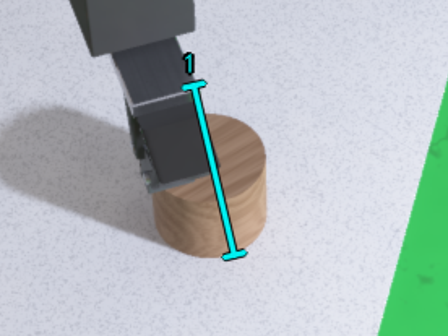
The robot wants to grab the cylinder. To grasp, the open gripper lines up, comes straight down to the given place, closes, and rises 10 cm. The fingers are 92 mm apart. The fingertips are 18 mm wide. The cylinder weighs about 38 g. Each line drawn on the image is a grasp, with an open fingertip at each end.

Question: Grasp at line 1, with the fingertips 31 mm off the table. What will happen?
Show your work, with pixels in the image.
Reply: Open fingertips: (193, 85) and (234, 255)
Way in: clear.
The fingers overlap it by 5 mm from their tips.
Width at the pads: 46 mm
Once gripped, the pads press on it head-on.
Weight: about 38 g
Center of mass: (208, 185), 2 mm horizontally from the middle of where it's gripped
The pads can hold that.
Answer: It's held firmly, and lifts cleanly.
